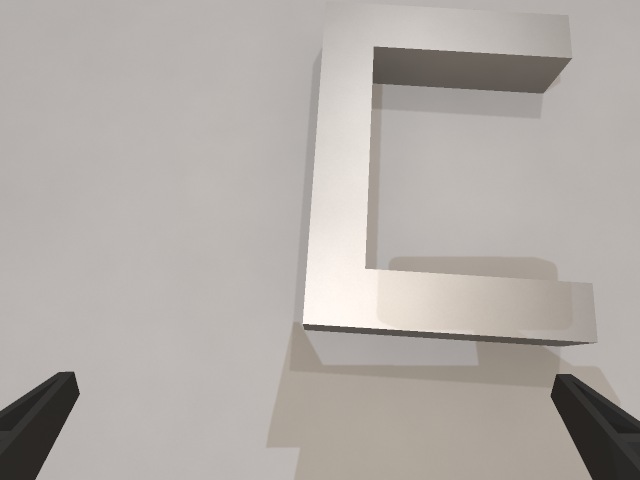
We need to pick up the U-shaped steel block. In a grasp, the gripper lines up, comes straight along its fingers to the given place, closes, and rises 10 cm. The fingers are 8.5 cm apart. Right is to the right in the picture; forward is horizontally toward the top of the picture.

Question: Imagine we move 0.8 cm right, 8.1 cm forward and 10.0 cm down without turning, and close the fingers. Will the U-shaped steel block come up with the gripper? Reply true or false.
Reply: false

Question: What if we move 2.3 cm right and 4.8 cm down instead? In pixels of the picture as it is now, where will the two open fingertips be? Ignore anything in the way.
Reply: (244, 379) and (552, 380)
